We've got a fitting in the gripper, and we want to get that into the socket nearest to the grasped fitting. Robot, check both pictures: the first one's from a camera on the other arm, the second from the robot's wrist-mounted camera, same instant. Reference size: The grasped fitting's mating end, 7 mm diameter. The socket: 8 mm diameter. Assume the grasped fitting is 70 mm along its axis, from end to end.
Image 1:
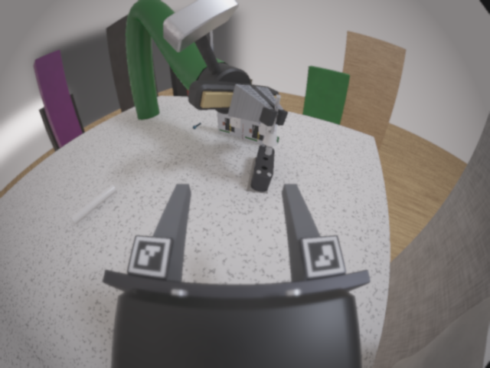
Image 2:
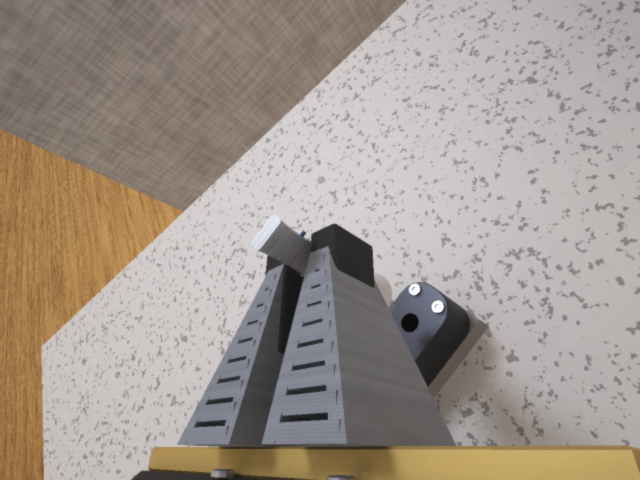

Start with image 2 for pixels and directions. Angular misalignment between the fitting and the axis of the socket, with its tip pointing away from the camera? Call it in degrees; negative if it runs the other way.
6
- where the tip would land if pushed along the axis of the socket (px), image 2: (412, 322)
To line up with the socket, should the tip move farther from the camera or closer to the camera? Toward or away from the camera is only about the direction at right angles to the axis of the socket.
farther
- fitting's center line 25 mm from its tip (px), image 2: (354, 288)
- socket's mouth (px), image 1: (264, 167)
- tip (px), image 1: (268, 153)
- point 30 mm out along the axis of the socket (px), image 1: (270, 147)
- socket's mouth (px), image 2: (409, 322)
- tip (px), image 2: (386, 307)
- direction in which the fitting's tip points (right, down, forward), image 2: [0.53, 0.39, 0.76]
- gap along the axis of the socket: 22.1 mm
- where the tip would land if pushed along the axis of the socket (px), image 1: (263, 168)
